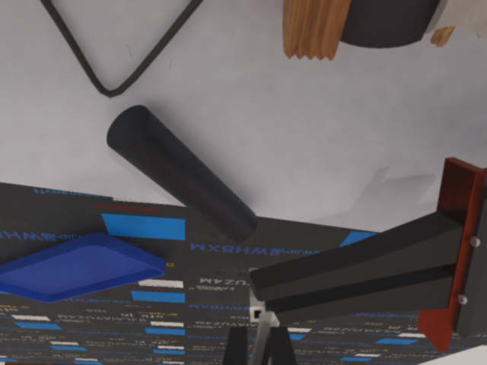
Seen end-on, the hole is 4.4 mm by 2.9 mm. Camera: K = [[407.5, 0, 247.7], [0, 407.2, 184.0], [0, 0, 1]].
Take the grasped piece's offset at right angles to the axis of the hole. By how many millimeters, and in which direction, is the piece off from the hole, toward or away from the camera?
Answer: 5 mm toward the camera
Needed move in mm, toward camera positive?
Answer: -5 mm
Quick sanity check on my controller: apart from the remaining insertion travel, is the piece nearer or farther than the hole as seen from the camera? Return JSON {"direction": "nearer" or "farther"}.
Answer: {"direction": "nearer"}
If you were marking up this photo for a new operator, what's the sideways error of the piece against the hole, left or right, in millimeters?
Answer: Right, 6 mm
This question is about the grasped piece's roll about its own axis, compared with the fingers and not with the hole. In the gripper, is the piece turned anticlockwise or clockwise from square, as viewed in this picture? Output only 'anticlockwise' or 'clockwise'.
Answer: anticlockwise
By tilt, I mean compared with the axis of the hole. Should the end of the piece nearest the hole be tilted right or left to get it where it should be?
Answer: left
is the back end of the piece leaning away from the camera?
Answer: yes
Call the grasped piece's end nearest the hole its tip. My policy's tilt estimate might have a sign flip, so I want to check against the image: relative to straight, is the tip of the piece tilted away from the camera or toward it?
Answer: The tip is tilted toward the camera.
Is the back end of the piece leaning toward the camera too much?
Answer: No
